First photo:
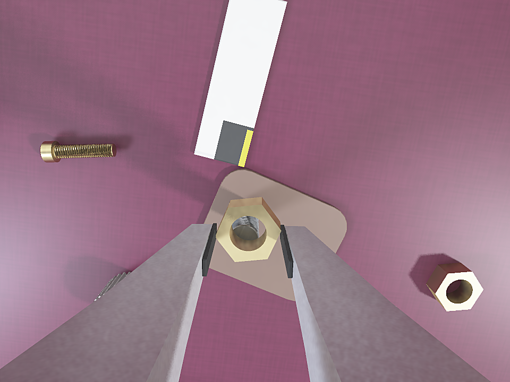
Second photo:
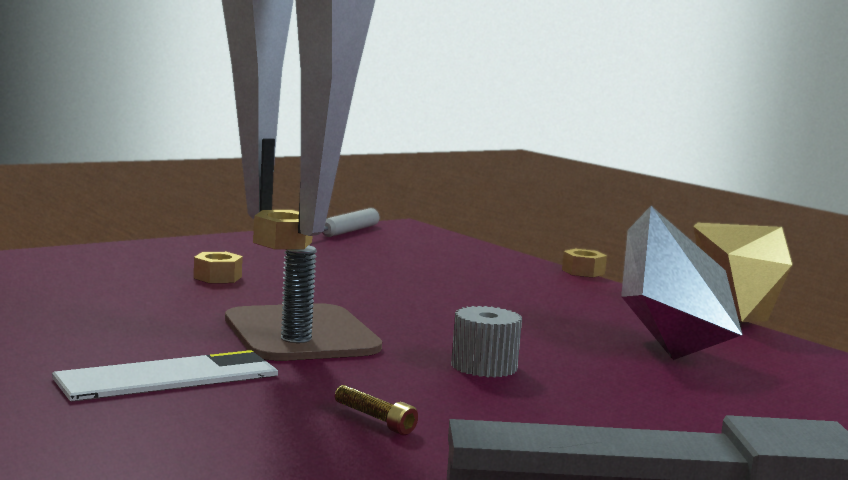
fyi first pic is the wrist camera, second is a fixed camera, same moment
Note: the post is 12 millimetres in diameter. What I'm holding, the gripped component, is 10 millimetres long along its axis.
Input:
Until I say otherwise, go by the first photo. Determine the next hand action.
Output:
Move the gripped component 1.9 mm to the left and 6.9 mm further from the camera. Then slide it straight on.
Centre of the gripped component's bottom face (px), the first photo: (249,224)
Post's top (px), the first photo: (243,240)
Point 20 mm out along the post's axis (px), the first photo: (242,262)
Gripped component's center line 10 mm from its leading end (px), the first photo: (248,233)
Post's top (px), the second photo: (300,247)
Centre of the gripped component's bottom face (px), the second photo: (282,243)
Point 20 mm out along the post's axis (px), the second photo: (303,194)
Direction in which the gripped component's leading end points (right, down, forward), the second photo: [-0.09, 0.97, 0.23]
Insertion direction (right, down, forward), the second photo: [-0.07, 0.98, 0.20]
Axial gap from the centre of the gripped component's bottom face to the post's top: 2.0 mm
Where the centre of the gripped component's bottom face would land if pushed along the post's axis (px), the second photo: (282,248)
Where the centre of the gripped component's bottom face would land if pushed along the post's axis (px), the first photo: (249,222)
